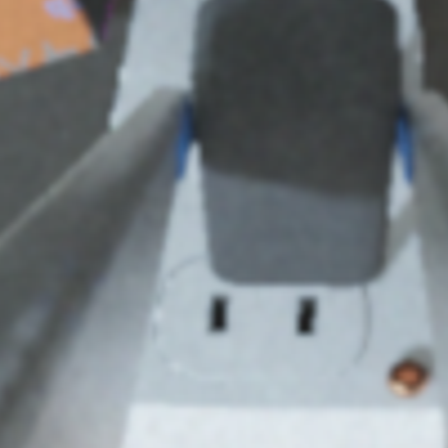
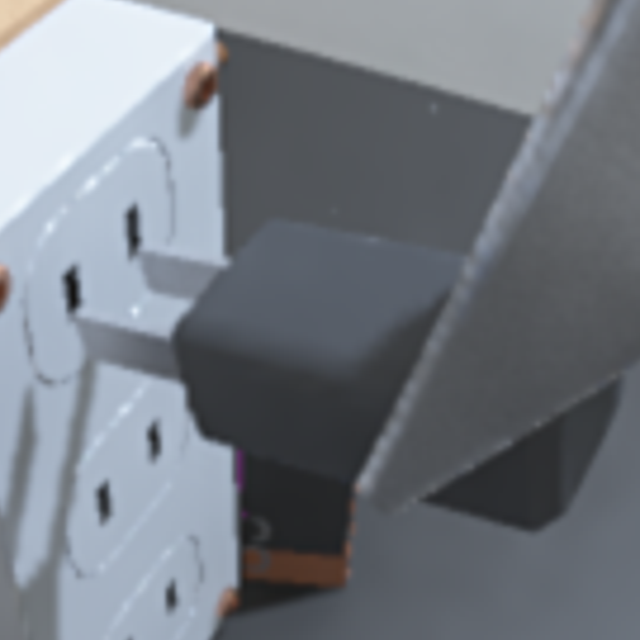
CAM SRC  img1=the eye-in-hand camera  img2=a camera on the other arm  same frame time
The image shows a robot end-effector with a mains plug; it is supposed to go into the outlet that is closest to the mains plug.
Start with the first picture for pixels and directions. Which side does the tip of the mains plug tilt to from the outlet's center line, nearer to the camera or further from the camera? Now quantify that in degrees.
10° further
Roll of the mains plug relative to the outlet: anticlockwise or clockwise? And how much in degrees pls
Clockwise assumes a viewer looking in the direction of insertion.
0°
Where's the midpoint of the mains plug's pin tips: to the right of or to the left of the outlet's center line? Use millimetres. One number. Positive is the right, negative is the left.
4.9
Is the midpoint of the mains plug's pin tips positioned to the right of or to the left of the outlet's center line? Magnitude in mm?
4.9 mm right
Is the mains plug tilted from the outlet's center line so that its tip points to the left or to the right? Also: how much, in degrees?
0°
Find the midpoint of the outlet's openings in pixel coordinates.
[262, 314]
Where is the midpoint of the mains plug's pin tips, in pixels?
[296, 296]
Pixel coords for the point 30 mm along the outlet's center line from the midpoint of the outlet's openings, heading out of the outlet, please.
[258, 169]
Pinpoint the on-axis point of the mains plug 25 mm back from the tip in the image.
[297, 199]
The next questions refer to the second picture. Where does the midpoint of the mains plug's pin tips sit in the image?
[112, 297]
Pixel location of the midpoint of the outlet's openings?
[103, 261]
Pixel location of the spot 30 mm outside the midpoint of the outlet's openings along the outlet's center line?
[332, 346]
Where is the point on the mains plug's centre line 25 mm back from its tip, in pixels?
[304, 343]
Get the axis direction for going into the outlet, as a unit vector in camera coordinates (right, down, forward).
[-0.87, -0.32, 0.38]
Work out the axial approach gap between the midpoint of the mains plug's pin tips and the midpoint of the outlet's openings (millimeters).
4.5
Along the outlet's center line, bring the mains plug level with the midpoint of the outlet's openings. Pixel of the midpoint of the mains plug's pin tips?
[79, 285]
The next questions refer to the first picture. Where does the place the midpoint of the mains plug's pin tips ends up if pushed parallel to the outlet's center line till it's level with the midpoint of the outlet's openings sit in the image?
[296, 316]
